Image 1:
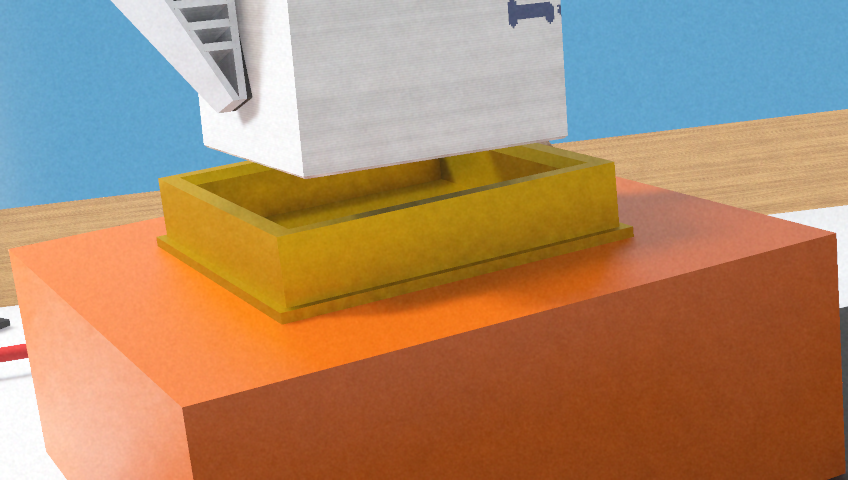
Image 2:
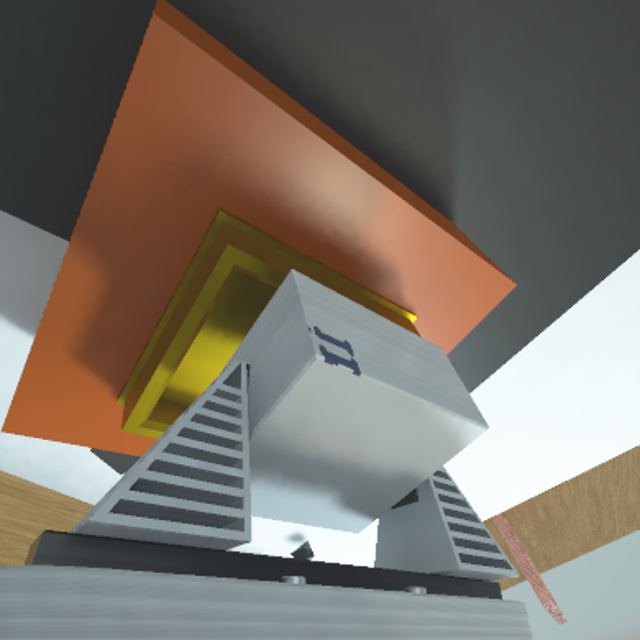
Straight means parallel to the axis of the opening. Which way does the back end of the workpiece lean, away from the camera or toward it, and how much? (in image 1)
Away from the camera, 2 degrees.

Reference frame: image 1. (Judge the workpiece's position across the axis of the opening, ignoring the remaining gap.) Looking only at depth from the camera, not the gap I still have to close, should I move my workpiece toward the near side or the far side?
Toward the far side.

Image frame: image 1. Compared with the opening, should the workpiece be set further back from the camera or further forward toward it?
Further back

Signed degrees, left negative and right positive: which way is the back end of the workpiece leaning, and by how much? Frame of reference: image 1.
+2°

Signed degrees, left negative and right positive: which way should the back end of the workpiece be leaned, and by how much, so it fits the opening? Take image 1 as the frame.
-2°

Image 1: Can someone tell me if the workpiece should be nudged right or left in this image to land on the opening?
It should be nudged left.

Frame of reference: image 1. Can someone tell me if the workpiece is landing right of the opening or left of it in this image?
It's landing right of it.

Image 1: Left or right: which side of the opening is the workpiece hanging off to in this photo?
right
